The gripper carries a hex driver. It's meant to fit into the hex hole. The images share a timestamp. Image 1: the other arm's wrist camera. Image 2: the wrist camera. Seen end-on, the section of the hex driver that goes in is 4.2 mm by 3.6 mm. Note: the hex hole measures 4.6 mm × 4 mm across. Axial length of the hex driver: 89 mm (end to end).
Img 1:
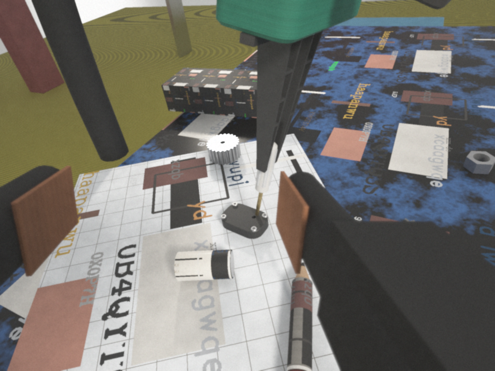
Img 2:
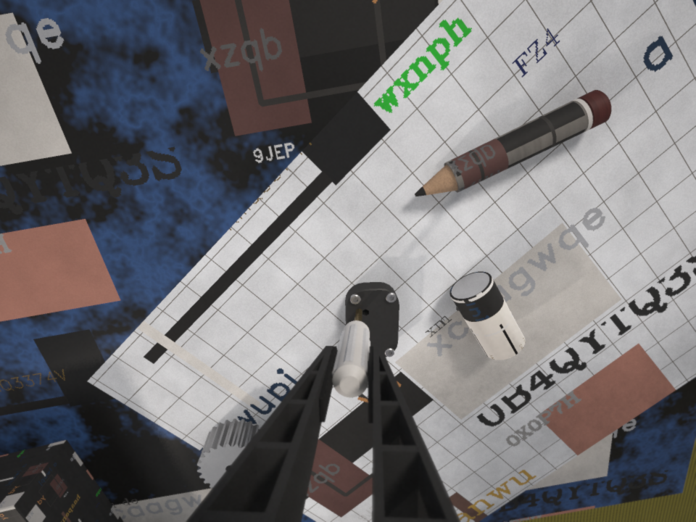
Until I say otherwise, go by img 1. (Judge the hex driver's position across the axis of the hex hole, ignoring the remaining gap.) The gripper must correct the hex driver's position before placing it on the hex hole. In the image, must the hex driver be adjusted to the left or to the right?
To the left
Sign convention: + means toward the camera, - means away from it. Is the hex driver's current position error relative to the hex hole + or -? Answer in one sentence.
The error is -.
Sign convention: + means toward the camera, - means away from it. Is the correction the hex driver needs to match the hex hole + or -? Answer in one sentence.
The correction is +.
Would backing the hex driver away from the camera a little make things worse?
Yes
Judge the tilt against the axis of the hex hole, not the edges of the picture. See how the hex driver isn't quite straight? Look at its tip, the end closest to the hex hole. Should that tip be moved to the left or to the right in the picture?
Right
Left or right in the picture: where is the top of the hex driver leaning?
Right
